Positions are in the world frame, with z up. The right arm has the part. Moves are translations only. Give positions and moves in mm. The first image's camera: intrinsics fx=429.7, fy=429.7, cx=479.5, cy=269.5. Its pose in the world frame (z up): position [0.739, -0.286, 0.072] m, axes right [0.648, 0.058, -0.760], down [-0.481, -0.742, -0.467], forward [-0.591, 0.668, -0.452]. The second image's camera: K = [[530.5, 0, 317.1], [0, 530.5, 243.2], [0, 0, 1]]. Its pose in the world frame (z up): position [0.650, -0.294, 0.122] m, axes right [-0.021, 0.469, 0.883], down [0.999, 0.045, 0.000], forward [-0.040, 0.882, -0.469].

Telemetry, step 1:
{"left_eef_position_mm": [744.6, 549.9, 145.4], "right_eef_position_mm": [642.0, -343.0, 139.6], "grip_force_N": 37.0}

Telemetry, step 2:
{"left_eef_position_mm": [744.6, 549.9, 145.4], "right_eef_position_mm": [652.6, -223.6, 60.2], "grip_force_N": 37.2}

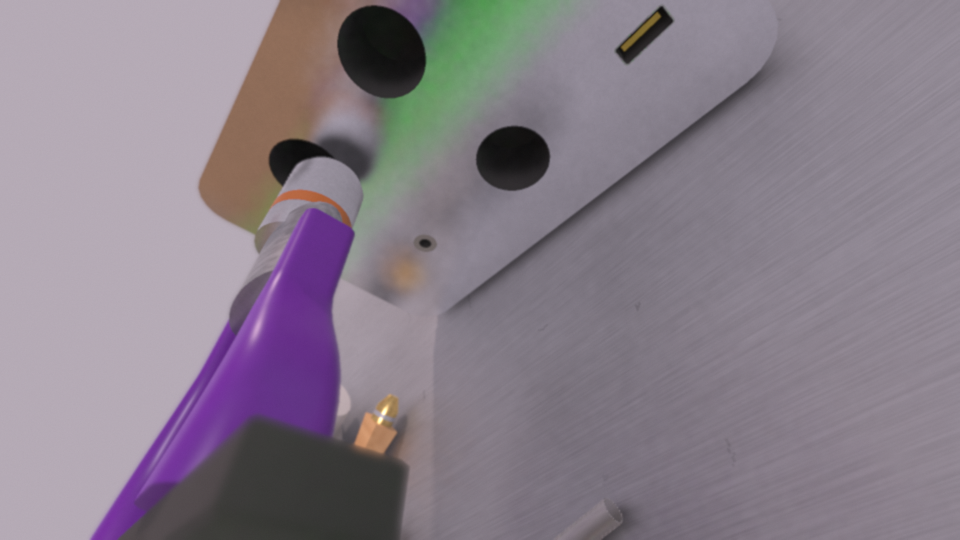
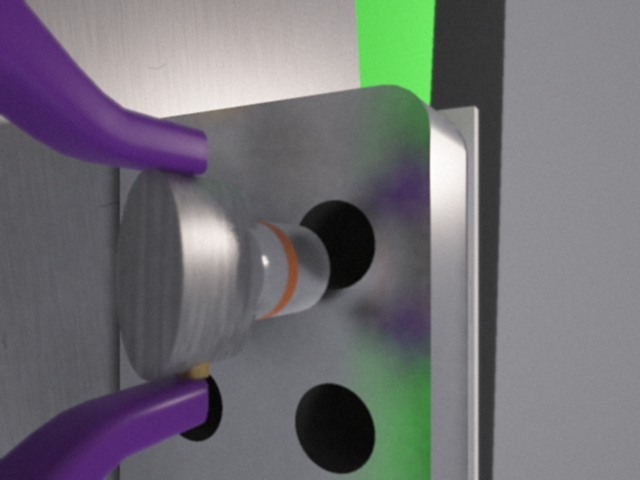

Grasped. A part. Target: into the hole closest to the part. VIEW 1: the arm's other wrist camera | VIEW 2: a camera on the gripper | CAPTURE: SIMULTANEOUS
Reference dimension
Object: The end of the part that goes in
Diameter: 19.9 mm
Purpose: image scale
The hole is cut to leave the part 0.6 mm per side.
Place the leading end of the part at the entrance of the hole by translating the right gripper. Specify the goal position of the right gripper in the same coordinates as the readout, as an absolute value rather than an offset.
[647.0, -218.0, 67.0]
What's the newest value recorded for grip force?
37.2 N
